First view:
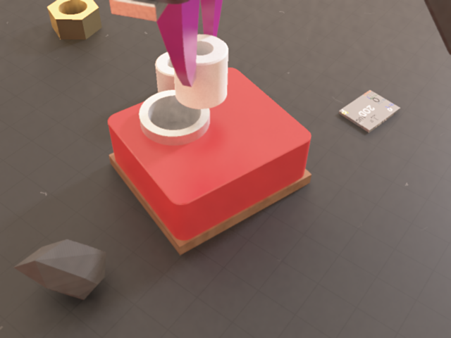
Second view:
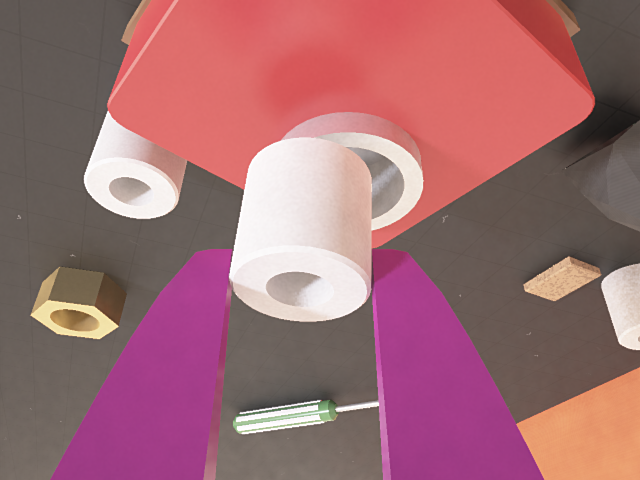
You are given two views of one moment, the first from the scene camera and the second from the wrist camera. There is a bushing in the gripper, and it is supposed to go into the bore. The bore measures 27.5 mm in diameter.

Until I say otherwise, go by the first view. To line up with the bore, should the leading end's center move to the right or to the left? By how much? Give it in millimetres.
14.0 mm left

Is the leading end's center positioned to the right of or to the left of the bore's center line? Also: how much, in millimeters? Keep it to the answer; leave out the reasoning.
14.0 mm right

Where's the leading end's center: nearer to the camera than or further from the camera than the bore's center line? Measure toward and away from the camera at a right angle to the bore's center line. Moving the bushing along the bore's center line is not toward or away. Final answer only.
further

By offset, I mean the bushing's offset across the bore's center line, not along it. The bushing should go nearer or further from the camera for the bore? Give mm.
Nearer, 3.8 mm.

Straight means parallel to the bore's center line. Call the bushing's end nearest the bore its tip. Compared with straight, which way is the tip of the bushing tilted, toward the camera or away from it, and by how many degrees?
Toward the camera, 2°

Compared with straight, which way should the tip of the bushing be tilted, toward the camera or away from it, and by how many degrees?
Away from the camera, 2°
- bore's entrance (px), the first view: x=174, y=112
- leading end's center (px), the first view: x=201, y=92
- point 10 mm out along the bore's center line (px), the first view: x=173, y=97
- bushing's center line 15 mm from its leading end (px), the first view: x=200, y=68
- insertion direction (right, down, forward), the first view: [-0.02, 0.68, 0.73]
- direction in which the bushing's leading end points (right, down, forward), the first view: [-0.02, 0.70, 0.71]
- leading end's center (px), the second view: x=309, y=182
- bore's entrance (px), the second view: x=346, y=188
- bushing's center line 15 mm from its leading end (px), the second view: x=304, y=240
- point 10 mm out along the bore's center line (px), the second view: x=346, y=221
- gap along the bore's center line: 9.0 mm
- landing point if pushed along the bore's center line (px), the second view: x=310, y=152
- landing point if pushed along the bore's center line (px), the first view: x=201, y=106
